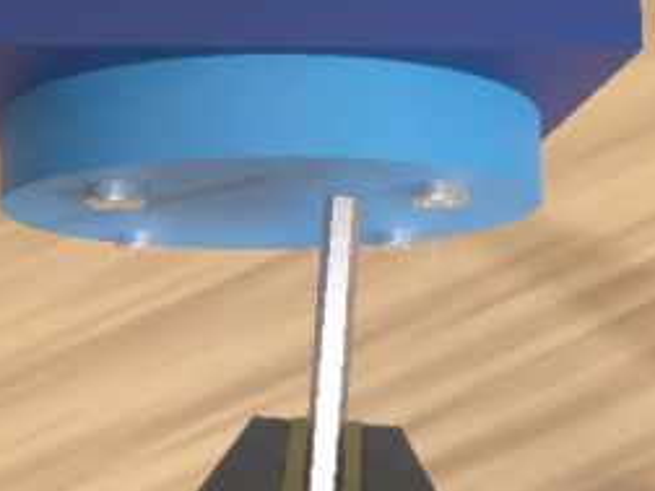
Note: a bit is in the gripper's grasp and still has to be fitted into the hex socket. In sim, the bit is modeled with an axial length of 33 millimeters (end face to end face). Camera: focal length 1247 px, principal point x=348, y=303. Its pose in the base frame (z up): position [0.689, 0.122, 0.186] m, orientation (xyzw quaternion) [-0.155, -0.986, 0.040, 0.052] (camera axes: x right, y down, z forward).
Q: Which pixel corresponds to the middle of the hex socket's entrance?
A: x=327, y=203
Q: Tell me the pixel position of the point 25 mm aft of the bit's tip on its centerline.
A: x=324, y=459
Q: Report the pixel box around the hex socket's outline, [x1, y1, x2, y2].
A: [310, 200, 345, 206]
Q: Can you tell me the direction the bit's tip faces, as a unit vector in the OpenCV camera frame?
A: [0.07, -0.99, 0.11]
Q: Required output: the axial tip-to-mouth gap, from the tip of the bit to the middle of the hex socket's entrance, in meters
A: 0.004 m
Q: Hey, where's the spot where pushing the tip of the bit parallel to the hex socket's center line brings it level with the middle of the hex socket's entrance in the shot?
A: x=342, y=160
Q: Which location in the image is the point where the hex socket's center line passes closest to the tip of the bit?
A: x=328, y=234
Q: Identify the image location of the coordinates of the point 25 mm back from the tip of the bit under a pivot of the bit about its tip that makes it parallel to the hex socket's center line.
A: x=348, y=459
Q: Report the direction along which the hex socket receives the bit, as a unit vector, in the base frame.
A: [-0.29, -0.96, 0.00]
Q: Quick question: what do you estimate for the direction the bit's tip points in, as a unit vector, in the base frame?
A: [-0.38, -0.93, -0.01]
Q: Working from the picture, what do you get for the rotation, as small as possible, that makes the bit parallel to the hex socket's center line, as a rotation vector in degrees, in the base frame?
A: [0, 0, 5]
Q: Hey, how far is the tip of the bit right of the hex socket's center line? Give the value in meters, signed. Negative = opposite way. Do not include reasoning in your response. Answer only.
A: +0.002
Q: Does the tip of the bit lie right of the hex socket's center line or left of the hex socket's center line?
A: right
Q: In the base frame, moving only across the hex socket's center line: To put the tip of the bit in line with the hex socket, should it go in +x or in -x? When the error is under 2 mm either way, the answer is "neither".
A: neither
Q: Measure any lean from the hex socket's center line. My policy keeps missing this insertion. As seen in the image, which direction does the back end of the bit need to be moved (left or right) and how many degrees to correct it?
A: Right, 5 degrees
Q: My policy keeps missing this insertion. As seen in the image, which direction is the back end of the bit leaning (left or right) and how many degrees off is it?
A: Left, 5 degrees
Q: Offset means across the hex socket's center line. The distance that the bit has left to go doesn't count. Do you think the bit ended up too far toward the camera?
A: Yes
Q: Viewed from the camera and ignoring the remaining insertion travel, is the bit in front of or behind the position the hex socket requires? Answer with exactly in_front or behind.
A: in_front
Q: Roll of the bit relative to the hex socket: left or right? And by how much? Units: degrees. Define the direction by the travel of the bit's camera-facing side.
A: Can't tell exactly from this view: somewhere between 13 degrees left and 20 degrees right. A closer look or another angle would help.
